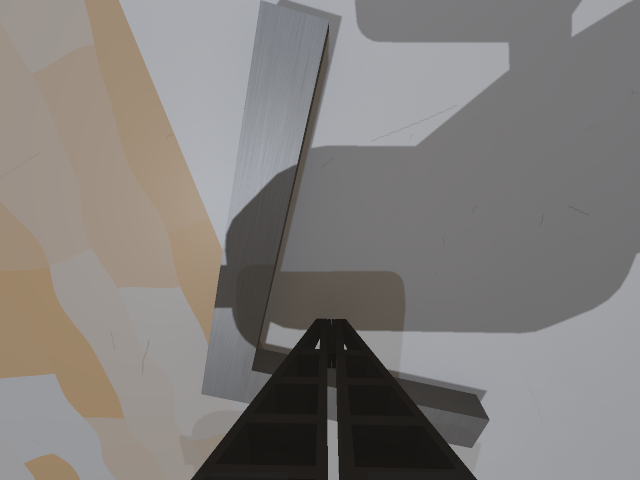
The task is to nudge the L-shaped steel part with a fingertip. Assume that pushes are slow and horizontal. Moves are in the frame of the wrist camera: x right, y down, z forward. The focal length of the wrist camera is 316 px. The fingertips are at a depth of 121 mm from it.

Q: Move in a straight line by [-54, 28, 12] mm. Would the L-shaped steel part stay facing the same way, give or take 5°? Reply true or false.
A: false

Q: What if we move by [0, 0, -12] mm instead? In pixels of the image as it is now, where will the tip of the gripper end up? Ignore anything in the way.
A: [332, 336]

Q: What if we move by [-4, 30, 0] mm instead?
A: [320, 403]
